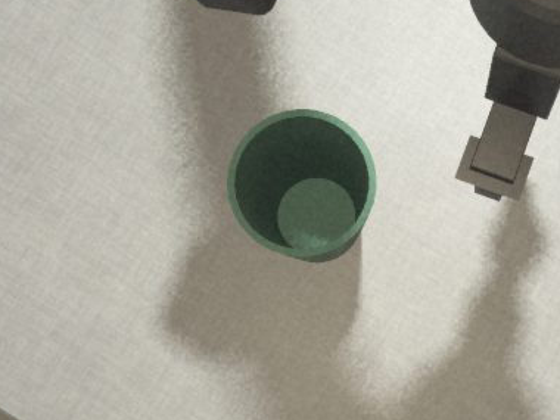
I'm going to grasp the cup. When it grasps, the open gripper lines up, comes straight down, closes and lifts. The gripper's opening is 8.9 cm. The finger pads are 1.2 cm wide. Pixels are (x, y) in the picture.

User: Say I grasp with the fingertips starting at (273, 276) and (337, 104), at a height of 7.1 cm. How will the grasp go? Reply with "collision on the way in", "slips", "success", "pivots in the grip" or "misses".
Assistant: success
